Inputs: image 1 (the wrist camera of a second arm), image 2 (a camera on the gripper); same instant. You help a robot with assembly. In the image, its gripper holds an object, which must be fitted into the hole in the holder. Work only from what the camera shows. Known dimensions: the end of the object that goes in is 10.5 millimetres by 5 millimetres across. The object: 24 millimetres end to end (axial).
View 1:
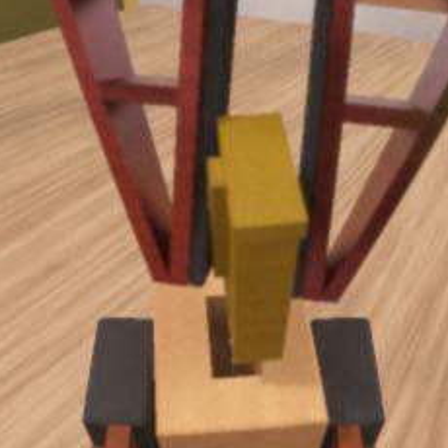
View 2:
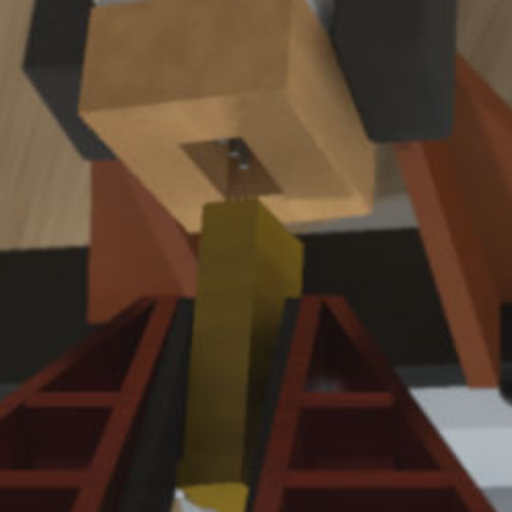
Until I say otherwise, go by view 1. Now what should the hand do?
Swing the object's back end 2° further from the camera, pivoting on its tip. Shift the object 2.0 mm to the left and 0.9 mm further from the camera. Then push it straight in.
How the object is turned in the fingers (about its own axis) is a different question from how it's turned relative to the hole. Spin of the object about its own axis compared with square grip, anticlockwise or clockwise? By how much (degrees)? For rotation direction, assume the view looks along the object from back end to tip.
15° anticlockwise
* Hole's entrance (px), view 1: [233, 334]
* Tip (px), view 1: [251, 320]
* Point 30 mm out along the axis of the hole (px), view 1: [235, 138]
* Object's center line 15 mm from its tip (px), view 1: [255, 236]
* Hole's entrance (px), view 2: [232, 169]
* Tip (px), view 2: [254, 222]
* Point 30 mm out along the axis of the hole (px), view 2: [205, 510]
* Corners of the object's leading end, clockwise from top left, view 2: [202, 201], [258, 195], [303, 241], [250, 247]
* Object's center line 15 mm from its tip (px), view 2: [243, 390]
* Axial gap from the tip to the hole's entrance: 4.7 mm
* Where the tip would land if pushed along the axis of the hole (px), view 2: [257, 173]
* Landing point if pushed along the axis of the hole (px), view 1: [250, 341]
